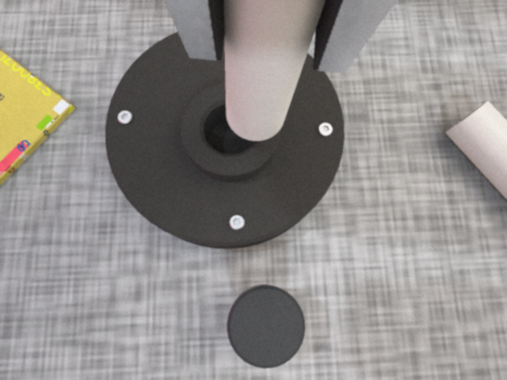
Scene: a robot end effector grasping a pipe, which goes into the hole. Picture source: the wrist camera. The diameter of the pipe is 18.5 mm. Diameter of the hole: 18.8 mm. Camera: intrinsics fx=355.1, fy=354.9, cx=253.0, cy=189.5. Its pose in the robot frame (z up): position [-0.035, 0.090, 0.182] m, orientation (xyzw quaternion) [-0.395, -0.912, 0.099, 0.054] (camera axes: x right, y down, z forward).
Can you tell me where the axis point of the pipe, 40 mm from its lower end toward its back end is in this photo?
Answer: [269, 24]
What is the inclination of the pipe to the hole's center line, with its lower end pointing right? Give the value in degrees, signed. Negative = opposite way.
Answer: -3
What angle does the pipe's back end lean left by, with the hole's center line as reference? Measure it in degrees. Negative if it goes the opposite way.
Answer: -3
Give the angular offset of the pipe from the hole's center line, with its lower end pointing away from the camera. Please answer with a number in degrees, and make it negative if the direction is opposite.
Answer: -1
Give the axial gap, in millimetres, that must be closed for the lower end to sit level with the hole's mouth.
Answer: 10.7 mm
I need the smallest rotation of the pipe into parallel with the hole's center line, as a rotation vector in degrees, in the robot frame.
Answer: [1, 3, 0]
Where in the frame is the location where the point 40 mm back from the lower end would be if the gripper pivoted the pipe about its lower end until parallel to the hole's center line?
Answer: [260, 28]
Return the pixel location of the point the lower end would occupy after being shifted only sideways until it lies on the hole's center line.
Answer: [229, 113]
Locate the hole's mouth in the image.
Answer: [230, 127]
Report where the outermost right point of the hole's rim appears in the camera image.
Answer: [258, 126]
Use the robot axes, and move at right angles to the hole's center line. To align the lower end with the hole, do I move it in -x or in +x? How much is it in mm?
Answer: +x, 5.8 mm
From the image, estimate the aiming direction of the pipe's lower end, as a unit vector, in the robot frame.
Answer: [0.05, -0.02, -1.00]
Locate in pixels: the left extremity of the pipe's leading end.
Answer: [226, 113]
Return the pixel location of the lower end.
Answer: [255, 113]
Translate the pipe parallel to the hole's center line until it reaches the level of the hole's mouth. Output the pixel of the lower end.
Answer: [254, 126]
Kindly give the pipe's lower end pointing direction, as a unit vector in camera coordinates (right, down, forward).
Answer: [-0.06, 0.25, 0.97]
